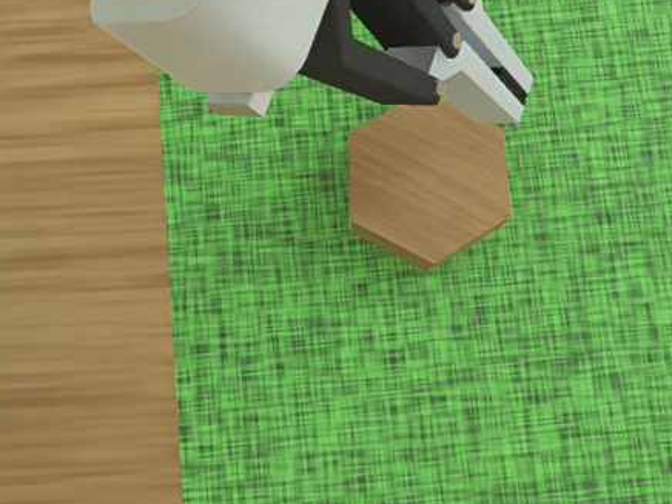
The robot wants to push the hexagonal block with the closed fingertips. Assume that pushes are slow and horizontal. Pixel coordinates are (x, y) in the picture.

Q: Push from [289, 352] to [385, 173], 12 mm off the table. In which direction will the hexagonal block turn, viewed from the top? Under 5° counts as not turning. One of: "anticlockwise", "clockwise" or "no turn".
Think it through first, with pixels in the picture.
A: In the picture, it goes mostly up.
The center of mass is at [425, 181].
The push's line passes left of the center of mass.
Pushing up, left of the center of mass, turns it clockwise.
Answer: clockwise
